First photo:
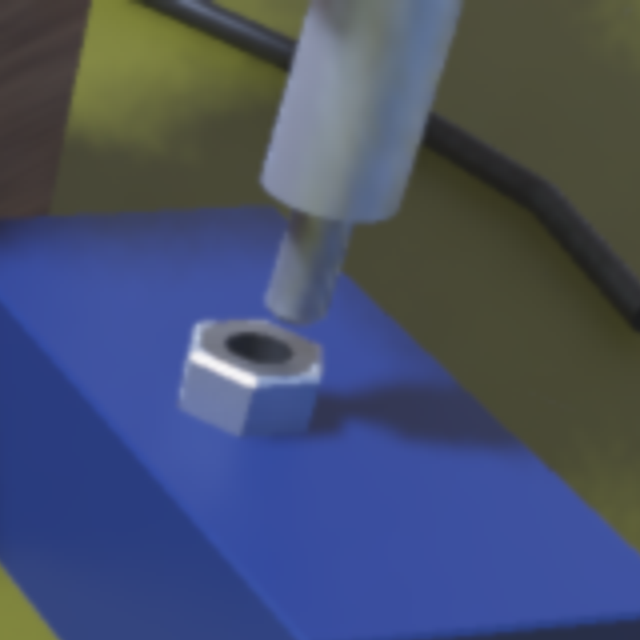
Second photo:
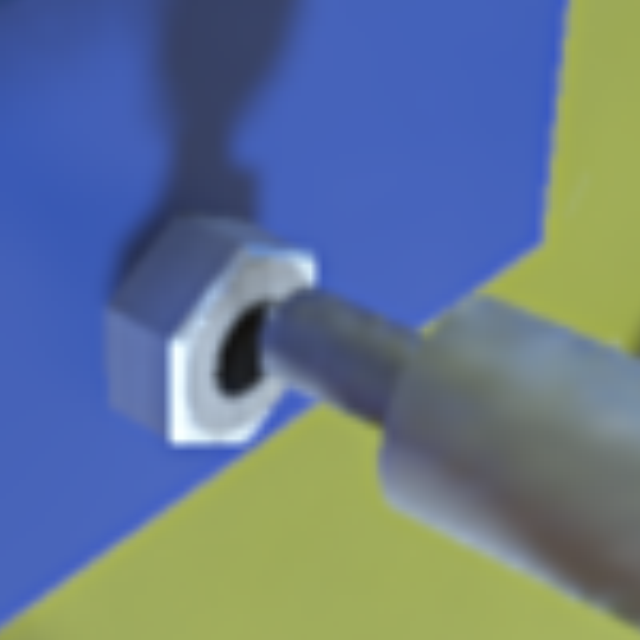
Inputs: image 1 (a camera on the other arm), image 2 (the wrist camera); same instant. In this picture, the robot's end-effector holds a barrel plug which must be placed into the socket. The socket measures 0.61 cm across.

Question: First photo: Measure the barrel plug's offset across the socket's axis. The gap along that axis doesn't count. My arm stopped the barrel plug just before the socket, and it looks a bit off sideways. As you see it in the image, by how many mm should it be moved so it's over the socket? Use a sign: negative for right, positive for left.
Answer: +2.2 mm

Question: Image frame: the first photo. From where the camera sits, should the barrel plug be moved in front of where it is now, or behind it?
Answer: in front

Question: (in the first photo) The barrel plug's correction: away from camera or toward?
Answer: Toward the camera.

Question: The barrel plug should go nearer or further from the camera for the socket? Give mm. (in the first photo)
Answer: Nearer, 1.9 mm.
